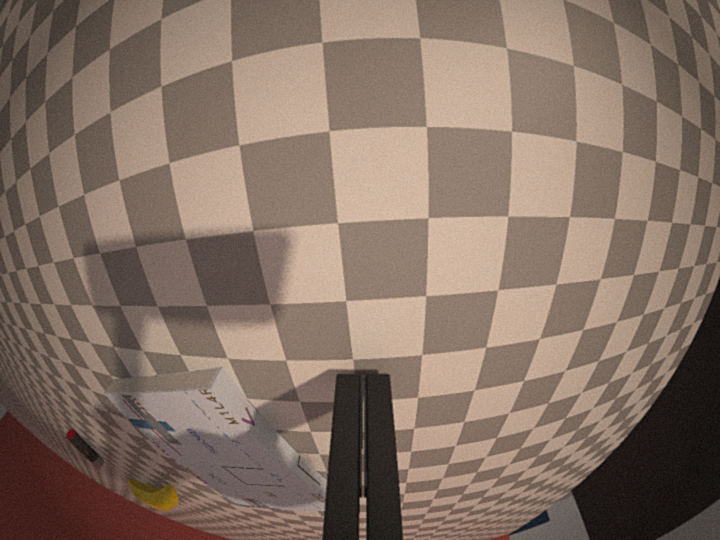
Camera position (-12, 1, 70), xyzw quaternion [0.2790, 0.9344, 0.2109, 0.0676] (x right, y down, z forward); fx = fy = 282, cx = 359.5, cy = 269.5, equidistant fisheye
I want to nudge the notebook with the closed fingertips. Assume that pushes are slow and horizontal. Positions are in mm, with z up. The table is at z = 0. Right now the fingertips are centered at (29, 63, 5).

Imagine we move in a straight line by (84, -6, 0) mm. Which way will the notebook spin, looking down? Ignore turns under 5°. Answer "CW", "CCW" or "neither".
CCW
